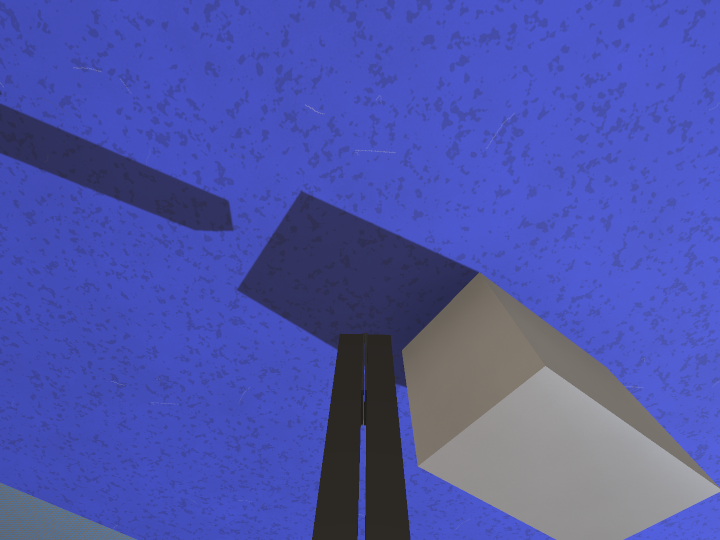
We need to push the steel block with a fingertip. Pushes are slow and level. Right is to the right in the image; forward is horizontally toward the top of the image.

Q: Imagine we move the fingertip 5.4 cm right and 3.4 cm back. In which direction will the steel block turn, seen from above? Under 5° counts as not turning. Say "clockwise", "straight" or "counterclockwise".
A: straight

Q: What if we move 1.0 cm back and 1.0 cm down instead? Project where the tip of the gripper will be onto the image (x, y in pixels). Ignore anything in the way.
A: (365, 353)

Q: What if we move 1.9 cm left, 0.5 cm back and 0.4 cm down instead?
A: (314, 351)

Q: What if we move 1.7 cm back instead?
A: (364, 386)
